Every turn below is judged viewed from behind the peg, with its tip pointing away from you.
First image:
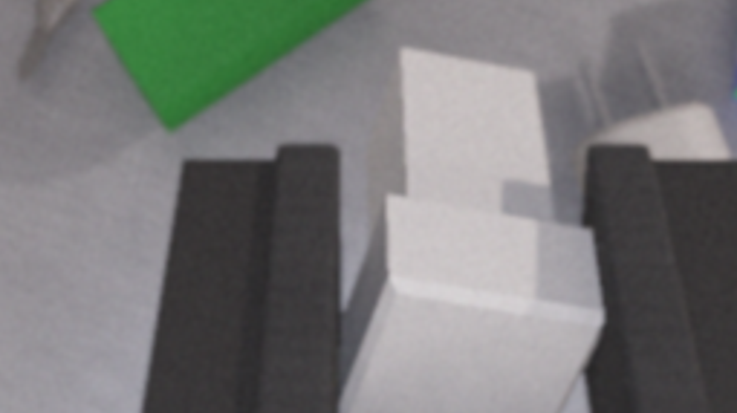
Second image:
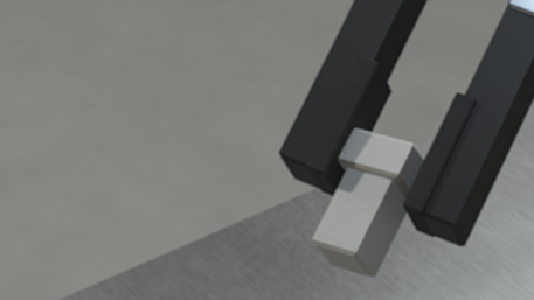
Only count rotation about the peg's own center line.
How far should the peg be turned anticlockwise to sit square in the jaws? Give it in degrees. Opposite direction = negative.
15
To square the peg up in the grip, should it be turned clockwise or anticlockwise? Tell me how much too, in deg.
15° anticlockwise
